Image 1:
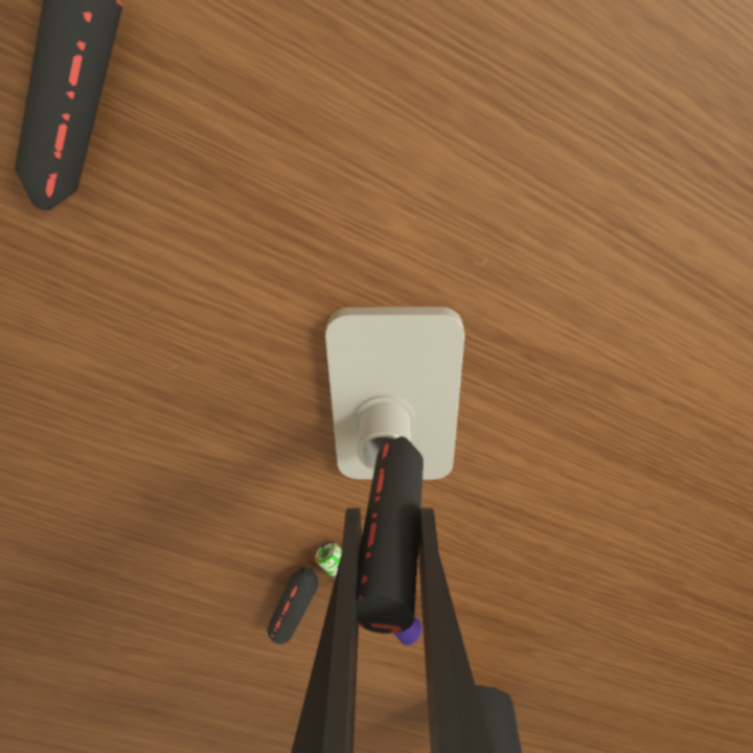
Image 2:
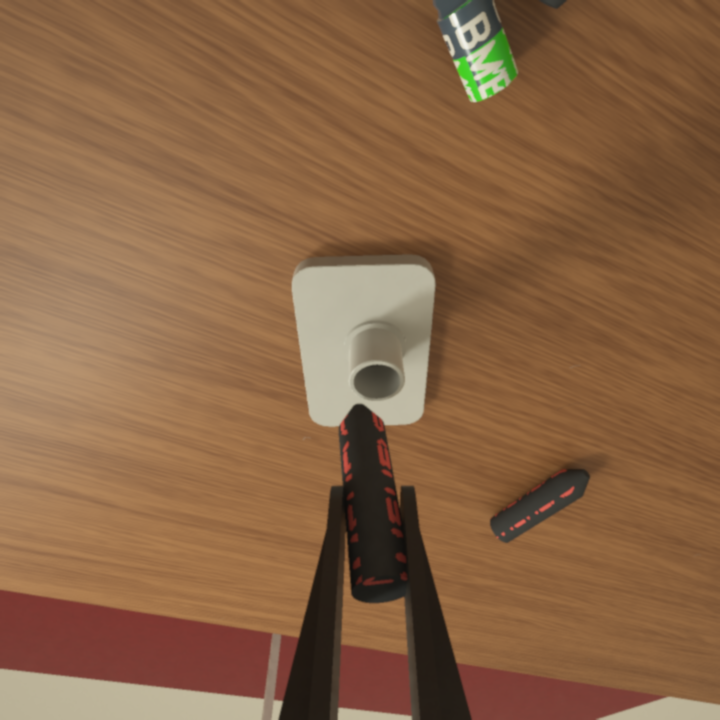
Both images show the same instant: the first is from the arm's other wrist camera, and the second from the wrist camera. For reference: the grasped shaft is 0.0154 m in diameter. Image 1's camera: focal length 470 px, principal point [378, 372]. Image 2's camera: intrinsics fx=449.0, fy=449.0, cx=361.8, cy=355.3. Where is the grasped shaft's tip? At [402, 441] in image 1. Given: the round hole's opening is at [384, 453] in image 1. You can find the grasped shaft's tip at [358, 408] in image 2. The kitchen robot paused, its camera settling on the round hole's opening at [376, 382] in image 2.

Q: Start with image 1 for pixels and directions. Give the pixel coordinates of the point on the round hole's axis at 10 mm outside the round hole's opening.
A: [383, 474]
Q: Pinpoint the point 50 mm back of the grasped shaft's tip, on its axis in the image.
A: [386, 575]
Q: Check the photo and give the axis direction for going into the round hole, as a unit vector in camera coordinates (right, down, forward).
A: [0.03, -0.55, 0.84]
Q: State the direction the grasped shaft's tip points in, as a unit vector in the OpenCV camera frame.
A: [0.12, -0.54, 0.83]
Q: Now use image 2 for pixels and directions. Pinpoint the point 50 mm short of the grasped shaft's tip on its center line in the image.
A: [377, 548]
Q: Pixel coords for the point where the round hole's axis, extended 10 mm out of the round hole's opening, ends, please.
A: [378, 403]
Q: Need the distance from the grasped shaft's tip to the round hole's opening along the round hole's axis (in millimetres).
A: 3.6 mm
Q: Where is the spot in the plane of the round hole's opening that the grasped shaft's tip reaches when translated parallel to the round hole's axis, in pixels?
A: [358, 400]
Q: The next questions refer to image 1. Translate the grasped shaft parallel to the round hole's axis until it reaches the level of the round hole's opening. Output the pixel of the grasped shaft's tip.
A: [402, 434]
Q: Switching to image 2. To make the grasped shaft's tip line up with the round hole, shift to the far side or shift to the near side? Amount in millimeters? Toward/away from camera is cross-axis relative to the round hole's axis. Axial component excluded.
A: near side, 8.7 mm
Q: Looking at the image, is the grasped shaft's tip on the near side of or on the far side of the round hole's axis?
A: far side
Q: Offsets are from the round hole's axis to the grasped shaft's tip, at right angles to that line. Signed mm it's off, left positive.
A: 6.4 mm
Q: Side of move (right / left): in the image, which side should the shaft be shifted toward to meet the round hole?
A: Right
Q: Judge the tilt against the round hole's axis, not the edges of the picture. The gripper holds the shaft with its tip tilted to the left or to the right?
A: The tip is tilted to the left.
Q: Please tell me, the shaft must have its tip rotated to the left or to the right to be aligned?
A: To the right.
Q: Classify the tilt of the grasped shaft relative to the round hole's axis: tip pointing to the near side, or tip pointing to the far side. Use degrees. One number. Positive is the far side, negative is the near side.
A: -0.3
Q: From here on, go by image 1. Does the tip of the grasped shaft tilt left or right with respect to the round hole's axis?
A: right
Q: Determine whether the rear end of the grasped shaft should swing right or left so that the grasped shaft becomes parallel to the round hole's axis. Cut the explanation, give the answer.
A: right
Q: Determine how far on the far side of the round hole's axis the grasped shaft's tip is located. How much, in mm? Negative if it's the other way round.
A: -8.9
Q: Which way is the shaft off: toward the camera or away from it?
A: Toward the camera, 8.9 mm.
